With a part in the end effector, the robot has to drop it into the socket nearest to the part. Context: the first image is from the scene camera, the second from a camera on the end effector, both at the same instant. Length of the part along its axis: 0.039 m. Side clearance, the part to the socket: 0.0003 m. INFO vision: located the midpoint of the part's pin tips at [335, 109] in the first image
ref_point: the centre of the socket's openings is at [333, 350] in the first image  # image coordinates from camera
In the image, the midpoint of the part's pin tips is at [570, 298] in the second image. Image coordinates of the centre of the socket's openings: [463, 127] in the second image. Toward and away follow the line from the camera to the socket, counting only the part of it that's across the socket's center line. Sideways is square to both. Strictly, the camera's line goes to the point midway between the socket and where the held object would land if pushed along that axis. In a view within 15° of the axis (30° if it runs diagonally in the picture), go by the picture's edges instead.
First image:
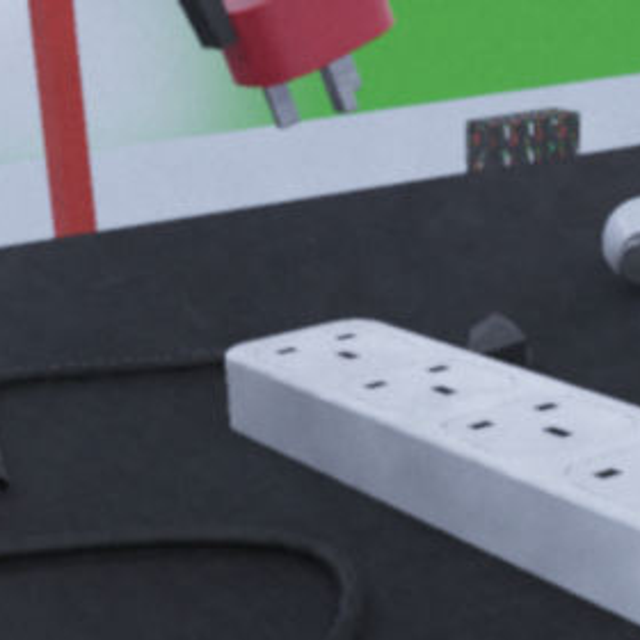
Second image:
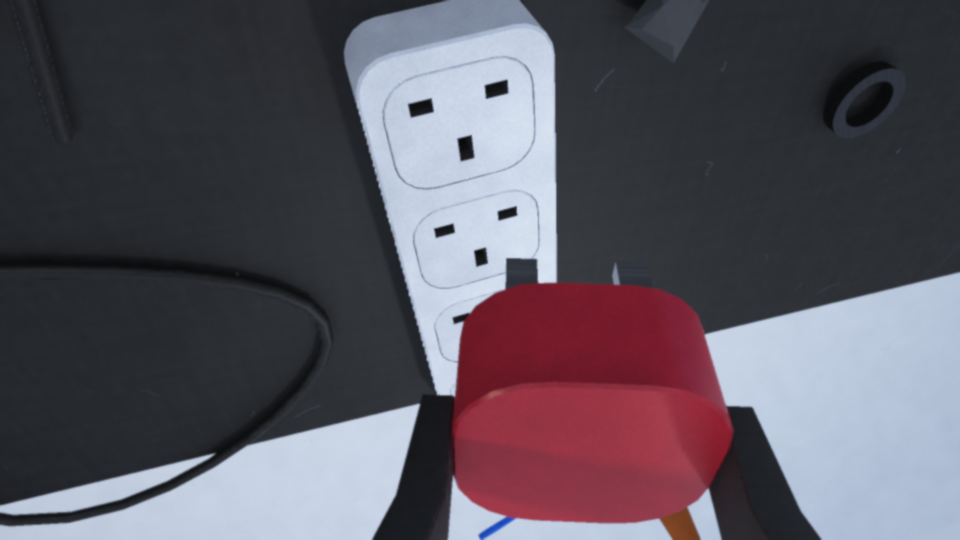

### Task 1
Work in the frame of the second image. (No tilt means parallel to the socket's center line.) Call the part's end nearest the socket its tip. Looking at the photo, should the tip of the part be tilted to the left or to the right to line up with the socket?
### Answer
To the left.
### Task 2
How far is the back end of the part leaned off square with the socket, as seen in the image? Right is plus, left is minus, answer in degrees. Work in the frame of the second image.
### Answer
-16°
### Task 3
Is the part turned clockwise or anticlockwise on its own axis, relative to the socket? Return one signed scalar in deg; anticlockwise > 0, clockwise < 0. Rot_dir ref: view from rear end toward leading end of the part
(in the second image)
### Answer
-7
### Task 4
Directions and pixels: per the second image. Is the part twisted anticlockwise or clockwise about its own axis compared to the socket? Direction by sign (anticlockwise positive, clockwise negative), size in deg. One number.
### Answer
-7
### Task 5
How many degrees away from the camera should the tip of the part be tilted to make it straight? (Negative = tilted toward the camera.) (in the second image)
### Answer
-11°
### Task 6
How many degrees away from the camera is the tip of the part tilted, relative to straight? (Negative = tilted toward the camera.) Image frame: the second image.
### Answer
11°
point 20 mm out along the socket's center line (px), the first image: [330, 285]
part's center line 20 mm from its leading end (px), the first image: [310, 44]
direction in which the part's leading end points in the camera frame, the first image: [0.38, 0.81, 0.44]
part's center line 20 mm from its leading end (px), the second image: [577, 372]
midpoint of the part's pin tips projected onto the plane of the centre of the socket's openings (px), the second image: [477, 123]
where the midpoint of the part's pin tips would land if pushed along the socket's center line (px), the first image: [345, 347]
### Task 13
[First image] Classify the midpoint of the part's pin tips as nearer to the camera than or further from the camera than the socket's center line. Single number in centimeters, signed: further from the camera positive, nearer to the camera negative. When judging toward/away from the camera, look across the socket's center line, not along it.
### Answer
0.23
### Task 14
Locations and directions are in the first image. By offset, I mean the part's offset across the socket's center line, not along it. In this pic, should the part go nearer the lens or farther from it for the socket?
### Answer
Nearer
